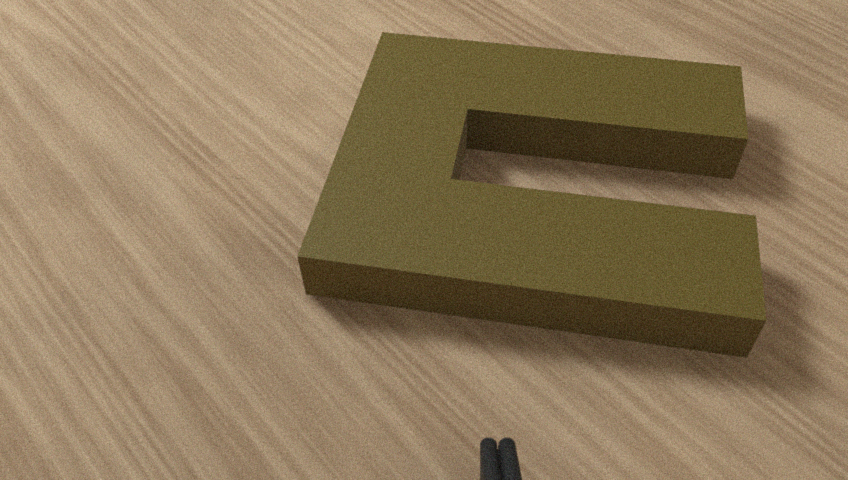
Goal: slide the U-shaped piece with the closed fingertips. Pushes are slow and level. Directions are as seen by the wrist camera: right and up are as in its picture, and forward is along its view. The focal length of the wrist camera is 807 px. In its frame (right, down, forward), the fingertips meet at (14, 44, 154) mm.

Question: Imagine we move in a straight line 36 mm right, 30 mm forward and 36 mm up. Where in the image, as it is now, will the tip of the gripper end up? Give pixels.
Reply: (644, 272)

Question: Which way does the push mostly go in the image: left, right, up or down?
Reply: up

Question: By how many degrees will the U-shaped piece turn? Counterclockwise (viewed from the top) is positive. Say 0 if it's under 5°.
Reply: 15

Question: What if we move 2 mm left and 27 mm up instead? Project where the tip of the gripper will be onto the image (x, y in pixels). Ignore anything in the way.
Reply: (486, 326)
